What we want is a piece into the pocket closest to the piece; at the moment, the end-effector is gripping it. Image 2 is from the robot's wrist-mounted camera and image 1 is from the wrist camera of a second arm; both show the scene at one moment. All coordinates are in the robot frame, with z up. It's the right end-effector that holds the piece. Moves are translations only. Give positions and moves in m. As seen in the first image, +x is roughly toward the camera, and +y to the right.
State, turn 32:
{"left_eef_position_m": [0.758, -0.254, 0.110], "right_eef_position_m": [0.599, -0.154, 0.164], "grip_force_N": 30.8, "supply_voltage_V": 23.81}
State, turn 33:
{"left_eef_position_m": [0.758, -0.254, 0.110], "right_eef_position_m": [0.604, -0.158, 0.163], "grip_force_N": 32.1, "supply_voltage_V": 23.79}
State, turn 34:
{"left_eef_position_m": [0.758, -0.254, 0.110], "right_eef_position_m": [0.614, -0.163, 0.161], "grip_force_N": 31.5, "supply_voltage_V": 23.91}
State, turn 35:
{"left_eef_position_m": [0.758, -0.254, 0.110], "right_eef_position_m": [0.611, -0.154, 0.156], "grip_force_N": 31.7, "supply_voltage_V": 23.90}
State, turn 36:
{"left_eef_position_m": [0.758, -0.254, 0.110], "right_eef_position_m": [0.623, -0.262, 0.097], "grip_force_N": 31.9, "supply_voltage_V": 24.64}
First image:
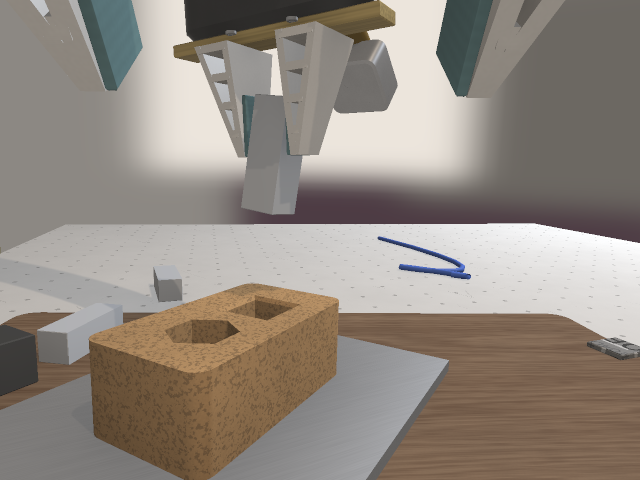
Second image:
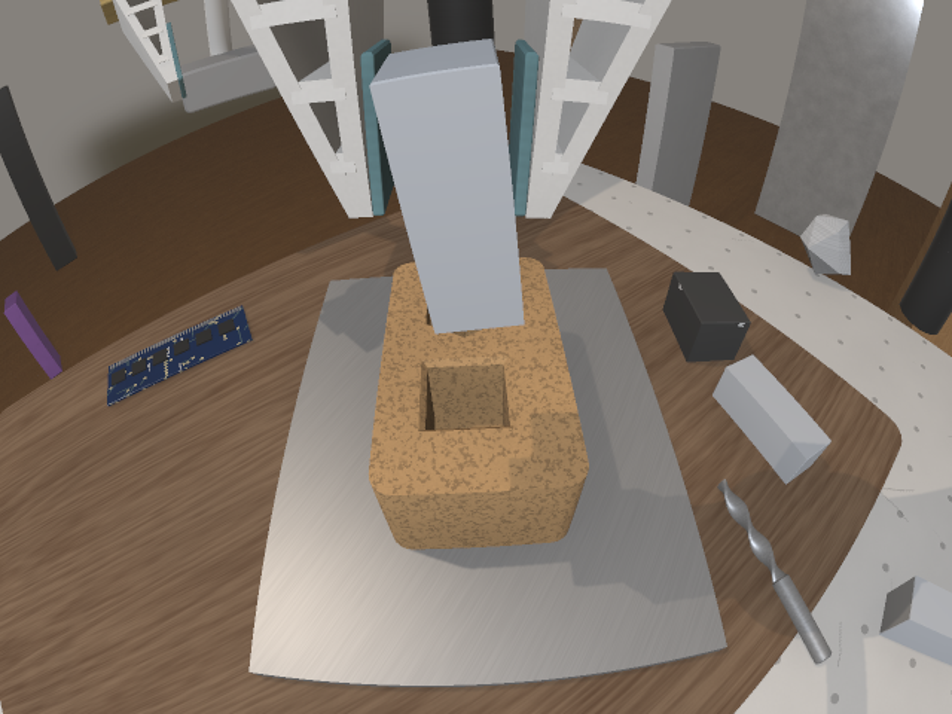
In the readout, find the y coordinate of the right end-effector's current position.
-0.262 m
